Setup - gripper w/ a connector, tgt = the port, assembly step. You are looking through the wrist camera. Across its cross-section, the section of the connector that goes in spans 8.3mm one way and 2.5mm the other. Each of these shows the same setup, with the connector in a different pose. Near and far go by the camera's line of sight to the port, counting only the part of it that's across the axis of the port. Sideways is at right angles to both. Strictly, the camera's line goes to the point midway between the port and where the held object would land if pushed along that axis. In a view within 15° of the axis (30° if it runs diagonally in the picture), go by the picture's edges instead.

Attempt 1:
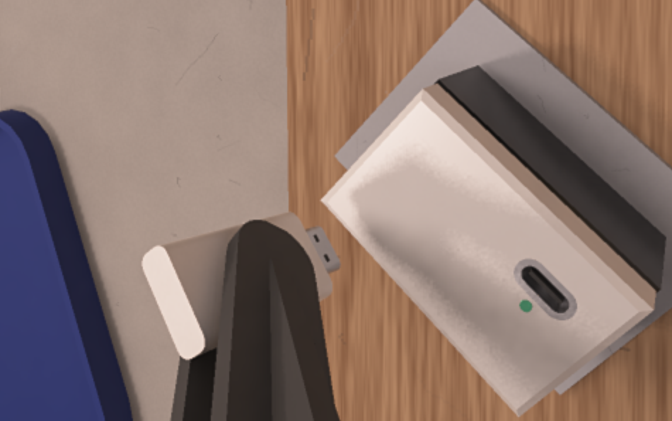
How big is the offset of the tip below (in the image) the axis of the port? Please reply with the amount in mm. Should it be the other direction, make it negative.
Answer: -4
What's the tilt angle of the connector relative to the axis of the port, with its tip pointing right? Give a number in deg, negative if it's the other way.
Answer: 8
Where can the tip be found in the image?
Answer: (327, 247)
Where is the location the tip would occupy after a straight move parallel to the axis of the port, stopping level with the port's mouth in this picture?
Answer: (350, 231)

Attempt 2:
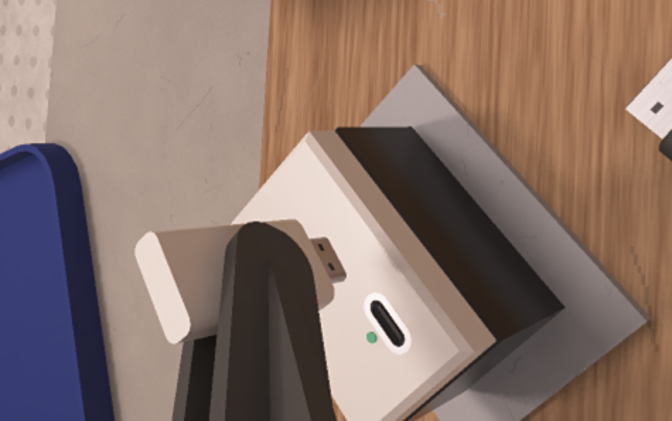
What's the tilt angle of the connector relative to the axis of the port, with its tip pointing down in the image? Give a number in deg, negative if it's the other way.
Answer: 2
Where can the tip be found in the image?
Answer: (333, 258)
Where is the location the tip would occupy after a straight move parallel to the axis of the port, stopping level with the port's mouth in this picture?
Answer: (366, 251)

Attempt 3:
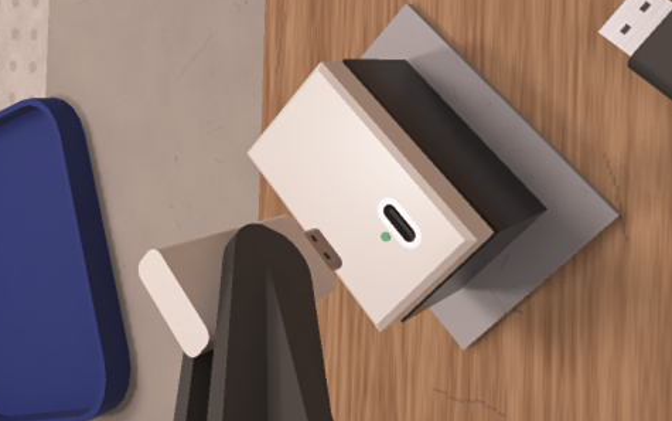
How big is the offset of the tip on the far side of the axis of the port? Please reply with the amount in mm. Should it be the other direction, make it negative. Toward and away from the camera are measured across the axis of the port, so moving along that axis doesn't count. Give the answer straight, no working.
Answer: 0
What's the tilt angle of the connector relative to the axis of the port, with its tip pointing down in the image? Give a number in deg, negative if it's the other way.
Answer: 0
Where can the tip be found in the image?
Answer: (326, 248)
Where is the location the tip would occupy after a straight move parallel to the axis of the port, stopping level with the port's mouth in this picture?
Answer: (399, 222)

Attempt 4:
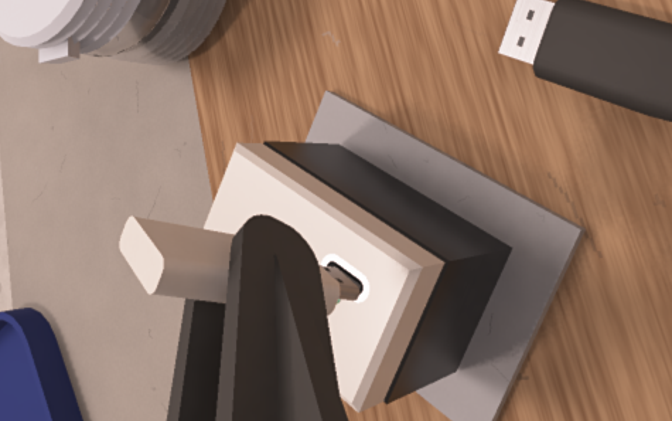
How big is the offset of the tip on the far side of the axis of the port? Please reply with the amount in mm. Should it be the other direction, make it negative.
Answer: -9
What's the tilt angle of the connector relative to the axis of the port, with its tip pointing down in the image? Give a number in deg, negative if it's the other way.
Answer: 14
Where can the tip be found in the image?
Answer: (345, 284)
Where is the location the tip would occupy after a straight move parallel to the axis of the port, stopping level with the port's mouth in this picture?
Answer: (388, 275)

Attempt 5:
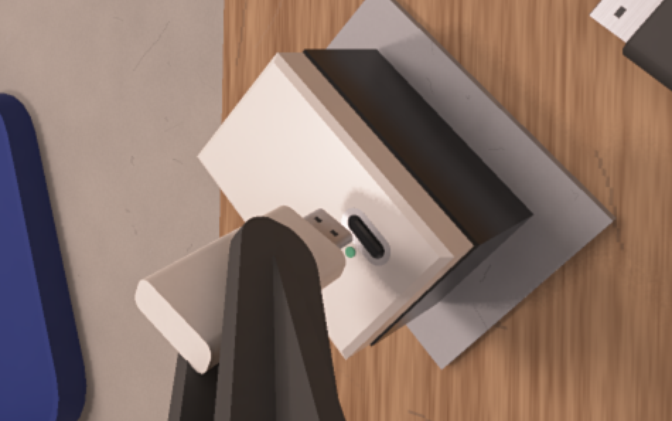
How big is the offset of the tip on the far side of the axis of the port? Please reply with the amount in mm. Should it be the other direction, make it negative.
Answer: 1
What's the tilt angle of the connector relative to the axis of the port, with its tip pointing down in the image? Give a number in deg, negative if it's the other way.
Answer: -7
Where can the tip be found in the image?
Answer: (335, 224)
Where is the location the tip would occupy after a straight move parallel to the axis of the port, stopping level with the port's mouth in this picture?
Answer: (351, 218)

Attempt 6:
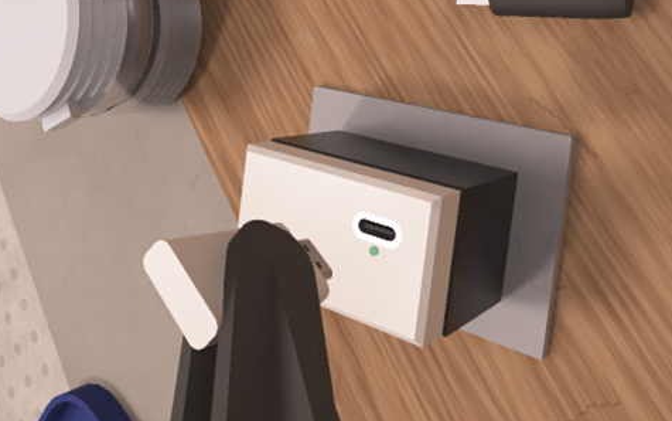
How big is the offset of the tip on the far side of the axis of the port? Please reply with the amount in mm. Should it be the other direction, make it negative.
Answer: -2
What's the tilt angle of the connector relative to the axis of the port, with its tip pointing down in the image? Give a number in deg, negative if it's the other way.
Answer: 3
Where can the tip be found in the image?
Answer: (317, 258)
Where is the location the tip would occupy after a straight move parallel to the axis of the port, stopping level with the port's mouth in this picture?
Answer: (387, 233)

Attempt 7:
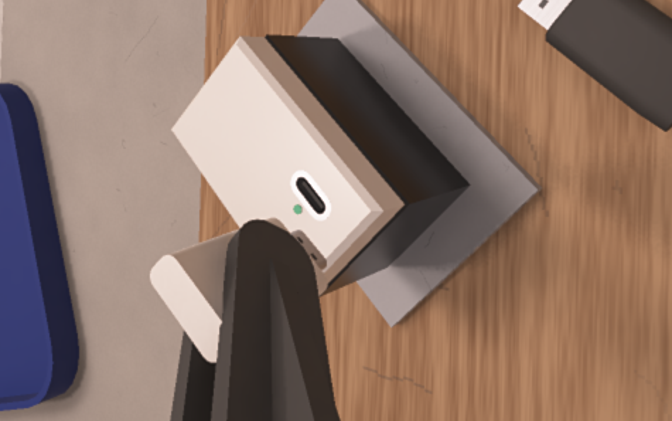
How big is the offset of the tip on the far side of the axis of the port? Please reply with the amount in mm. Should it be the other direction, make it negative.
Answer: -8
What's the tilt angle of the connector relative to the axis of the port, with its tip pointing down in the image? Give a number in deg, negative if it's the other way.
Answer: -3
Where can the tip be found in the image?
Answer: (310, 249)
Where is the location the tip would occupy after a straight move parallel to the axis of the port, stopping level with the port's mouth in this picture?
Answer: (355, 233)

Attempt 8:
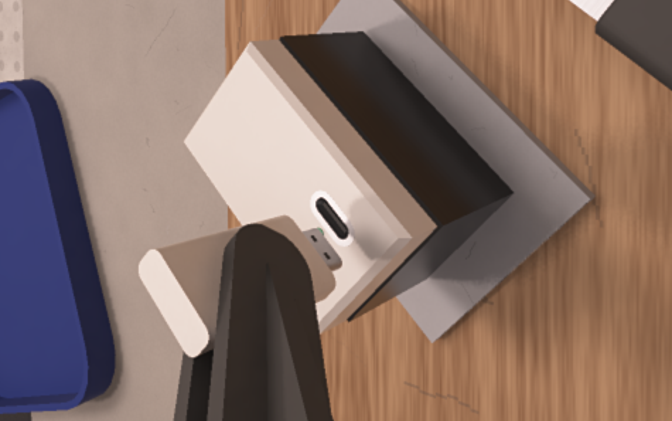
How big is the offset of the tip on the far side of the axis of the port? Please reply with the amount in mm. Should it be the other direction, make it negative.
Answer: -1
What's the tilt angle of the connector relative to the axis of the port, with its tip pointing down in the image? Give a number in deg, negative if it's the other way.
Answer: 2
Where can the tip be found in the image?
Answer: (326, 248)
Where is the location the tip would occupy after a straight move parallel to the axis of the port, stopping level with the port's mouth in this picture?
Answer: (346, 239)
